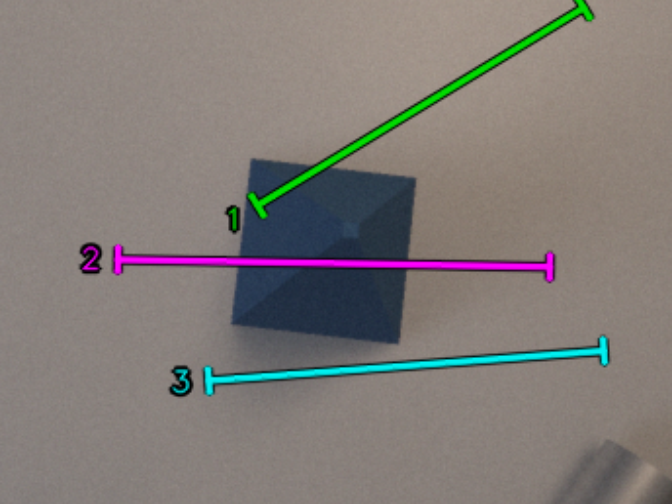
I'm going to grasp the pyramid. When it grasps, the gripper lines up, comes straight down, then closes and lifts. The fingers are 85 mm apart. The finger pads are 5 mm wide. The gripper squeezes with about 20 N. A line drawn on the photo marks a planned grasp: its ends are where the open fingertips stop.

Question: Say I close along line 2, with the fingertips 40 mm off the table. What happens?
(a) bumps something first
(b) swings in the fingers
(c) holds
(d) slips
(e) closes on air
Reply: c
